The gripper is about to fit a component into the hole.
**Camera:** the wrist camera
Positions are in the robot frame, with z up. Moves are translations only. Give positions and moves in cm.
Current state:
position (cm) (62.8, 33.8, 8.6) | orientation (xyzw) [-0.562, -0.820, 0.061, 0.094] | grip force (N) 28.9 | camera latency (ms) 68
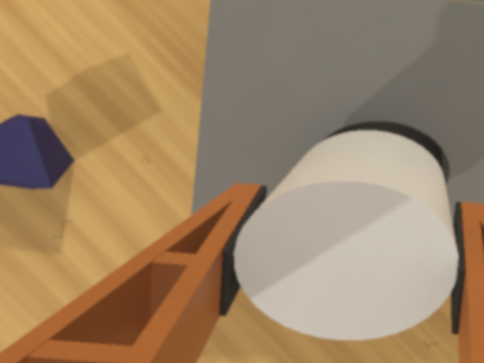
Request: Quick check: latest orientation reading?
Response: [-0.562, -0.820, 0.061, 0.094]
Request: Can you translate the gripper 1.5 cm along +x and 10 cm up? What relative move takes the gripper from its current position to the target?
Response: (1.5, 0.0, 10.0)
